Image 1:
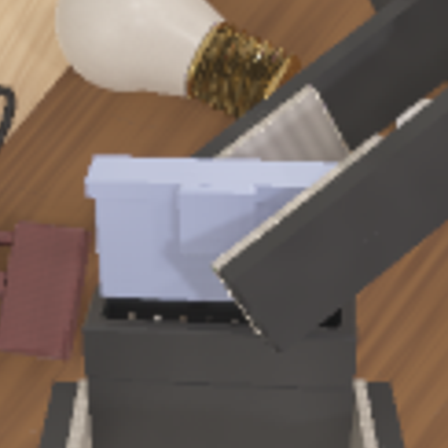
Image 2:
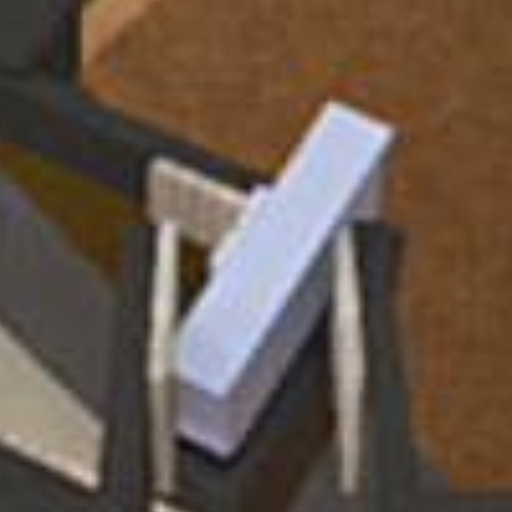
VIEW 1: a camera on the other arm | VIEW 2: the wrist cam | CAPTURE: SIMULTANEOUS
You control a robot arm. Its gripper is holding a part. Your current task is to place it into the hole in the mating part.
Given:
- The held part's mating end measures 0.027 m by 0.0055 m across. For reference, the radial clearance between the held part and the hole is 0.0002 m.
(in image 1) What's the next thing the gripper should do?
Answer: It's lined up and straight, so push it straight in.
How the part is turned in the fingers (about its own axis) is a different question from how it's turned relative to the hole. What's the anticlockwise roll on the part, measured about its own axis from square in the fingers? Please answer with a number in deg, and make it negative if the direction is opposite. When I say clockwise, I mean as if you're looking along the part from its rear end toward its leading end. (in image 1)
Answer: -30
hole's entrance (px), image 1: (221, 309)
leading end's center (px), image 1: (221, 289)
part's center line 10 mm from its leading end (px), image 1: (220, 212)
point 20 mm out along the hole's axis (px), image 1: (220, 153)
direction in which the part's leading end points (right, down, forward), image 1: [0.01, 0.89, 0.46]
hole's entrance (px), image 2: (279, 337)
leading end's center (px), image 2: (279, 324)
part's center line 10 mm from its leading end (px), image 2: (279, 271)
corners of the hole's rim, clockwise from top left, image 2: (323, 209), (378, 235), (230, 473), (173, 443)
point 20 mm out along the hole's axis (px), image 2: (278, 229)
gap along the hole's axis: 2.7 mm
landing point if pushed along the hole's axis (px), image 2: (279, 337)
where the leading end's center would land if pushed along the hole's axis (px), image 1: (221, 309)
